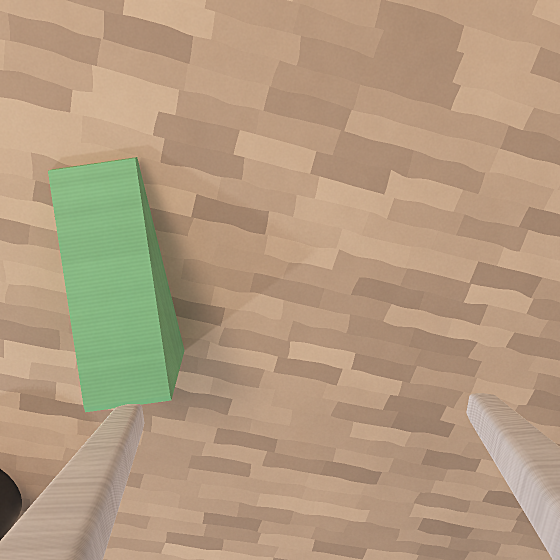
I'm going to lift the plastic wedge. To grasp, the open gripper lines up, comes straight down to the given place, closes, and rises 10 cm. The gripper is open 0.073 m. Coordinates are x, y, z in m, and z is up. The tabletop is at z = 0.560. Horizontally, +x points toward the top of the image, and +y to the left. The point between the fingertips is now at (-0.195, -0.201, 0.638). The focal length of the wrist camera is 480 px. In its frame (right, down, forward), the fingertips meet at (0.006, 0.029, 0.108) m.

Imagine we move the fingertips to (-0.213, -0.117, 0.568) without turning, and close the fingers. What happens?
A finger hits the plastic wedge on the way in.

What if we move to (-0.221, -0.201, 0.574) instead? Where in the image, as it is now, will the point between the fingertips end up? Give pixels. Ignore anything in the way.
(288, 356)

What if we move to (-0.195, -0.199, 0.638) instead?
(299, 409)
